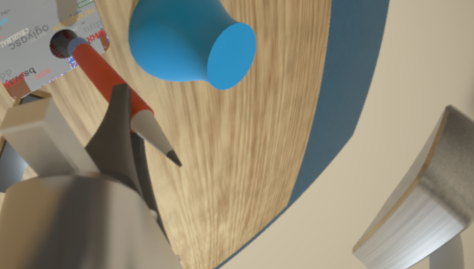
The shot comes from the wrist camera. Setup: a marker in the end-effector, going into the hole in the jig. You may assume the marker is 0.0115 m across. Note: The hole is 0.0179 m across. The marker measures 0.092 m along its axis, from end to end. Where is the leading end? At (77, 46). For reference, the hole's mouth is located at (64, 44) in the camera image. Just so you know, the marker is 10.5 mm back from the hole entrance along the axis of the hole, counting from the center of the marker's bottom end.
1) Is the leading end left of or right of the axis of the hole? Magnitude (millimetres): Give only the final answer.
Right, 4.1 mm
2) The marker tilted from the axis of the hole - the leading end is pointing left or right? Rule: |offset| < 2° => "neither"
neither
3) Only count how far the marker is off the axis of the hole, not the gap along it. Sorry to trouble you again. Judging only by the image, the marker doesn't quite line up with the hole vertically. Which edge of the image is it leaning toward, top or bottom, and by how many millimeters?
Top, 1.2 mm
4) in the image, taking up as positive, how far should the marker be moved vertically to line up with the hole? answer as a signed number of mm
-1.2 mm
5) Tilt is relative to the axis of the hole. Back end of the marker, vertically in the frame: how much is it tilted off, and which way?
7°, down
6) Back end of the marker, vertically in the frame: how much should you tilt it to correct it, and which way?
7°, up
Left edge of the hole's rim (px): (49, 47)
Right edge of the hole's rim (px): (79, 41)
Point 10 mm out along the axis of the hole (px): (69, 49)
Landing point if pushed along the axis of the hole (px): (71, 40)
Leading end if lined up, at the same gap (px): (70, 49)
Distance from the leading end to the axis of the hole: 4.3 mm
